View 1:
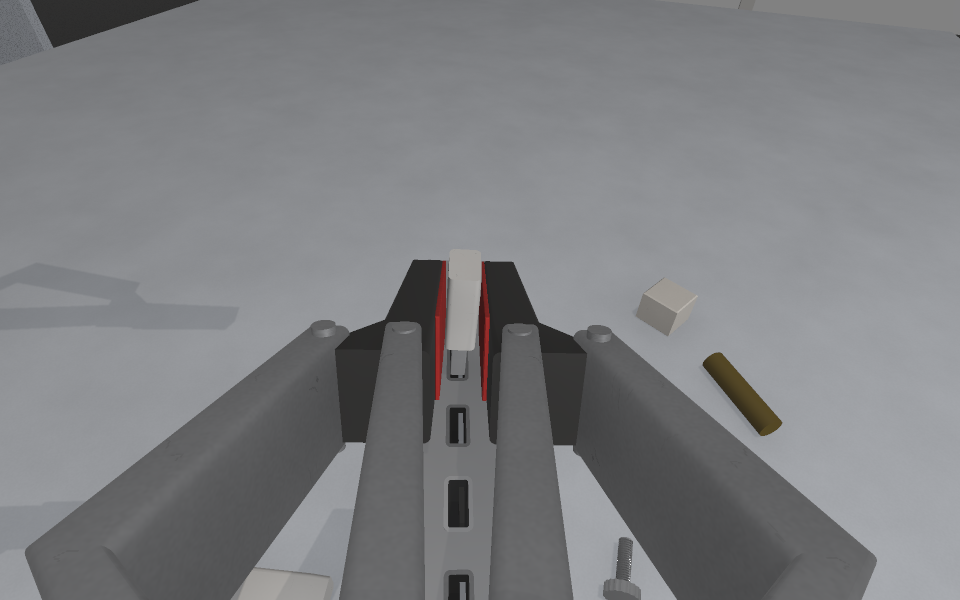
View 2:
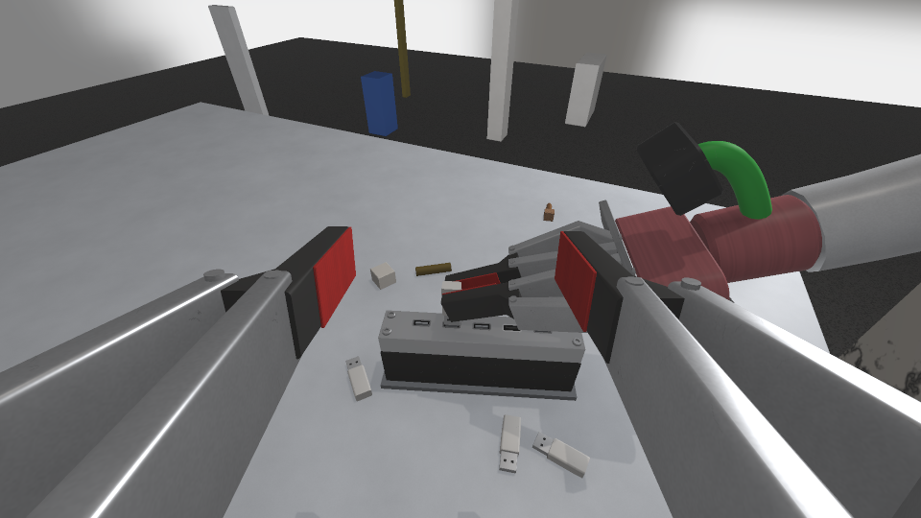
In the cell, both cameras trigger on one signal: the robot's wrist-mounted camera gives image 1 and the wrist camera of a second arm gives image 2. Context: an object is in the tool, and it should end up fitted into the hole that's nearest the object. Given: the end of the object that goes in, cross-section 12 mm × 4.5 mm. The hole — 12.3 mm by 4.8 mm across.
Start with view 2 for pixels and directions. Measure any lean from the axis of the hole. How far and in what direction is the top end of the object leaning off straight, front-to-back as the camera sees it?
3° away from the camera

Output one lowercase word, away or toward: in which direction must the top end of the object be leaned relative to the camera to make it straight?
toward

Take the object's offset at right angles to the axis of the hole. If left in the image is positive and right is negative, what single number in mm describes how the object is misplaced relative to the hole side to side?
-0.7 mm

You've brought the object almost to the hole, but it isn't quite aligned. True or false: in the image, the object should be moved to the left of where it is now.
True
